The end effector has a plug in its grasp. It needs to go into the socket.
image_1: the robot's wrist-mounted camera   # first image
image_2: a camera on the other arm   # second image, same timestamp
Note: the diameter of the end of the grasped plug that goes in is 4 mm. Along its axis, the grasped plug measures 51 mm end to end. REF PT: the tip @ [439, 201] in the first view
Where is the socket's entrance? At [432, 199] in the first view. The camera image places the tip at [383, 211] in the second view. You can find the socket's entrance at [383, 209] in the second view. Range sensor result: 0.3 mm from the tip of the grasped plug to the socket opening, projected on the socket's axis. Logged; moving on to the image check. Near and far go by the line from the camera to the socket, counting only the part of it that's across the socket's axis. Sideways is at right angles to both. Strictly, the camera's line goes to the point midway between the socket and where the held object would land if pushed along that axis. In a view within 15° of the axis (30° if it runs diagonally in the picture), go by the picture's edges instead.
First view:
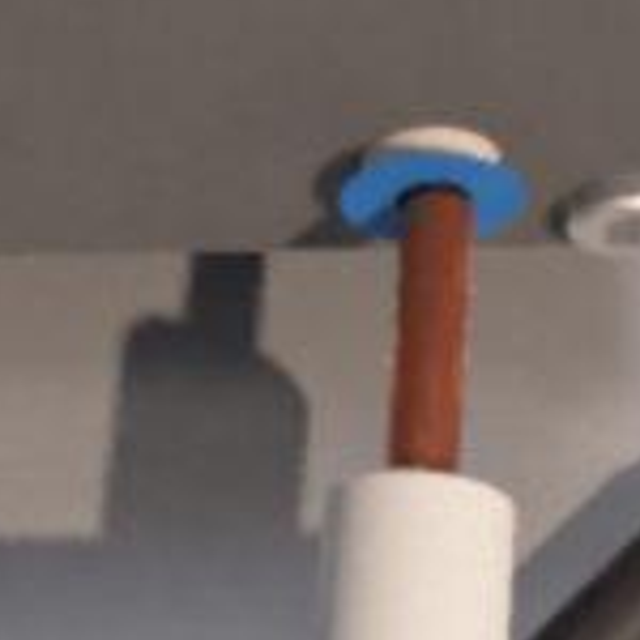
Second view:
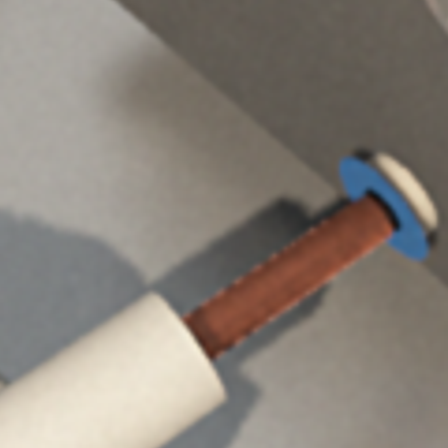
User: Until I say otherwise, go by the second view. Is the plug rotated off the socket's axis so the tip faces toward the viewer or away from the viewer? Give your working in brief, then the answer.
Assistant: If it were straight, the plug would be seen about 72° from end-on
It's seen about 75° from end-on
Its back end leans 75 - 72 = 3° away from the viewer, so its tip points toward the viewer
=> toward

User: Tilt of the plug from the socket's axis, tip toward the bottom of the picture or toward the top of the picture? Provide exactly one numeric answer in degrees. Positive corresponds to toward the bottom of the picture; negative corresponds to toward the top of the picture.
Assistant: +4

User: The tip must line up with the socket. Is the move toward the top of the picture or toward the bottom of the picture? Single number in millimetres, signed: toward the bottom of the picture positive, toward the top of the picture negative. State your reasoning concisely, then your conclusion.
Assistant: Tip at [383, 211], socket at [383, 209]
Gap along the axis ≈ 0.3 mm
Pushed straight in, it lands at [385, 209]
Its miss has a component of 1.8 px toward the bottom of the picture
Scale that way ≈ 12.56 px/mm
Offset = 1.8 / 12.56 = 0.1 mm
=> -0.1

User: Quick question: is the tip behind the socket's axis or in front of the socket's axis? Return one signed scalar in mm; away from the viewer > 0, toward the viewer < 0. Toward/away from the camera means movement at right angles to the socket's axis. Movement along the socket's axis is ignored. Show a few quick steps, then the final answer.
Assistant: The second view: tip at [383, 211], socket at [383, 209]
The first view: tip at [439, 201], socket at [432, 199]
Let g be the gap along the axis, d the offset away from the second view's camera, and s the offset downward in the second view
s ≈ 0.1 mm
In the second view it looks 0.1 mm out along the axis: 0.95 g + 0.31 d = 0.1
In the first view it looks 0.4 mm across the axis (right is positive): -0.54 d + 0.84 s = 0.4
Solving: g = 0.3 mm, d = -0.6 mm
=> -0.6

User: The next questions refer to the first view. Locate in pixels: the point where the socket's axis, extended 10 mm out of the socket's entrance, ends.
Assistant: [438, 364]

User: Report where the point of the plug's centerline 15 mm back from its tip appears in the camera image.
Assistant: [422, 453]

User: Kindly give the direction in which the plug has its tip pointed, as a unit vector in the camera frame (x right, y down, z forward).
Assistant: [0.07, -0.94, 0.35]

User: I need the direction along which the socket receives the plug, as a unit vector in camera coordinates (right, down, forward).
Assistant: [-0.02, -0.94, 0.35]

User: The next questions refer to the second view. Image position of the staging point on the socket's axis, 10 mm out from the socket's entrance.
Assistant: [285, 288]

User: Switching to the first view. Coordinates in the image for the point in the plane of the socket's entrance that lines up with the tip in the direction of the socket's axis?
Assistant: [439, 196]

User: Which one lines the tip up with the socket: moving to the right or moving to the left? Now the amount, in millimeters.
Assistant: left, 0.4 mm
